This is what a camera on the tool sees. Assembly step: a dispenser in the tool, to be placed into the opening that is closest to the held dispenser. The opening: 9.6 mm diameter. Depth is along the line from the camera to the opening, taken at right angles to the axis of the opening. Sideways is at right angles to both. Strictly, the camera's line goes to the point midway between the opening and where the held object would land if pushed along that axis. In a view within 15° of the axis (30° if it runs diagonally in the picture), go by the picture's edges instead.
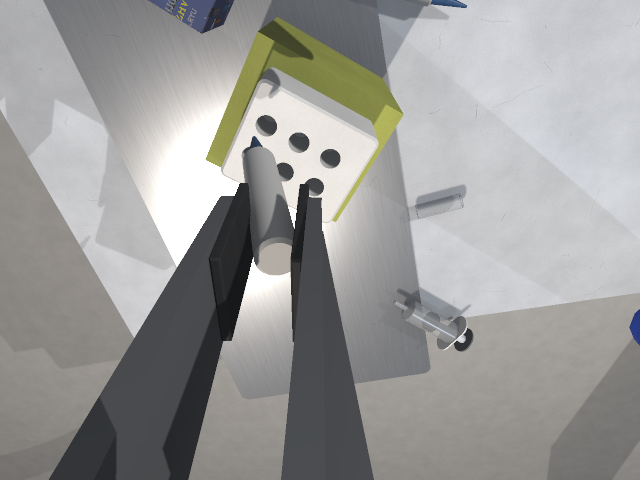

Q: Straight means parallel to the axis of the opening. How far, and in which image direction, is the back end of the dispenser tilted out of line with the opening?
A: 12° to the right
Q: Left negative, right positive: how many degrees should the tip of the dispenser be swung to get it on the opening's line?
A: 12°
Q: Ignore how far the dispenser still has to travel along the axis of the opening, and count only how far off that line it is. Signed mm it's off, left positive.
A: 3 mm
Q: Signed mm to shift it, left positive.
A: -3 mm
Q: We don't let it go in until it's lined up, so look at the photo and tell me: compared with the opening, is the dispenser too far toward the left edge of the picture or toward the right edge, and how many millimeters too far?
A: Toward the left edge, 3 mm
